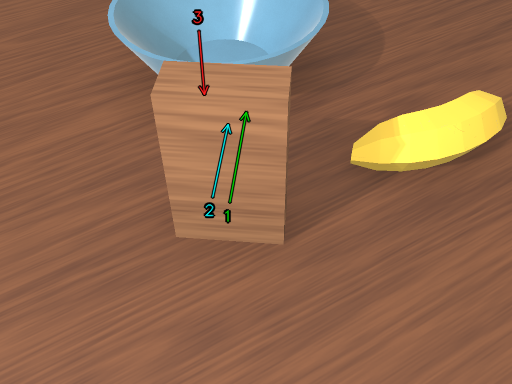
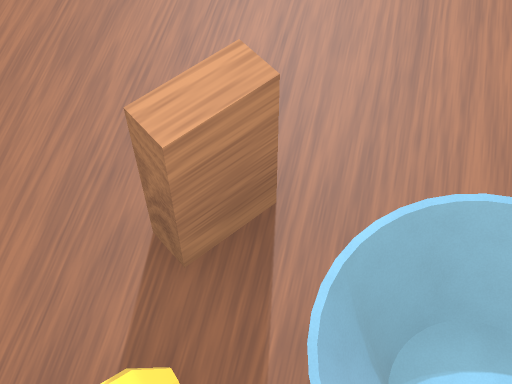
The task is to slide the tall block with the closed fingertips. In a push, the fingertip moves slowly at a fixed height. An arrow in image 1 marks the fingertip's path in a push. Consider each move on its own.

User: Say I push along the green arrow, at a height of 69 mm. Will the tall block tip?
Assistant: Yes.

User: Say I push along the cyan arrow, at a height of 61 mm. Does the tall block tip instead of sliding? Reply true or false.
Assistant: true
